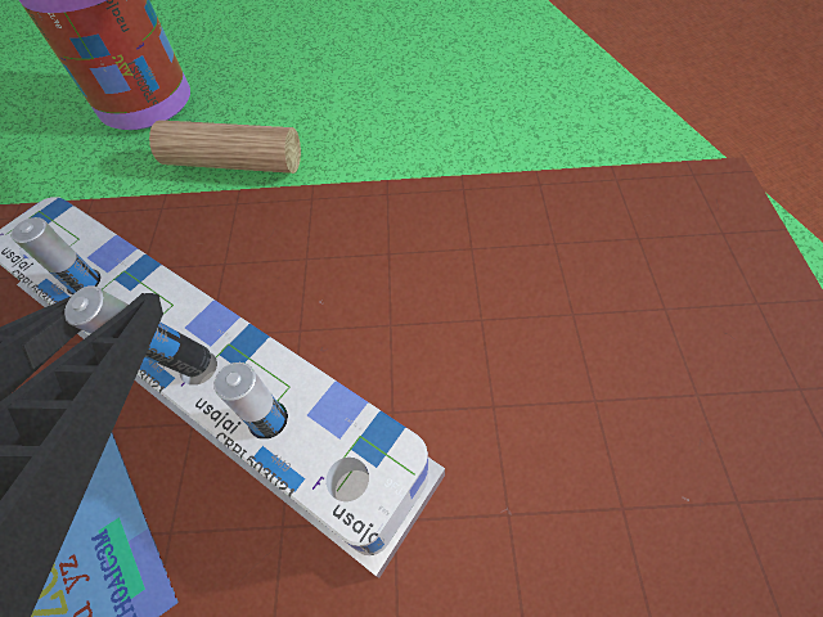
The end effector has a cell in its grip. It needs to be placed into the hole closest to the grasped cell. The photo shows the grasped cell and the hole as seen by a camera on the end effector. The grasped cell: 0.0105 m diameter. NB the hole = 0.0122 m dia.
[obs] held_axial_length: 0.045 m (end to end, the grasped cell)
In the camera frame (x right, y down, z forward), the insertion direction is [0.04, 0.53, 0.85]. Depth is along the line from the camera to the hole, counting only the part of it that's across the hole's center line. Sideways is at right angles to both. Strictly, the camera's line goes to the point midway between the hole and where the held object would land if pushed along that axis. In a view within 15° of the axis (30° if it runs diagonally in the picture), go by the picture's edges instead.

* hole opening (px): (198, 367)
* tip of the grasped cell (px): (196, 361)
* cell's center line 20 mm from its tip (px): (152, 339)
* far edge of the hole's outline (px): (187, 356)
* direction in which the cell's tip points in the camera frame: [0.23, 0.40, 0.89]
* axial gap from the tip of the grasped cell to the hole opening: 0.39 cm
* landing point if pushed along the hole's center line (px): (201, 366)
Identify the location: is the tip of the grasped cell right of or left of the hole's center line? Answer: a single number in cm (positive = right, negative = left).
+0.09
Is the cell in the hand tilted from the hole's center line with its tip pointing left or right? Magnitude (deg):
13° right
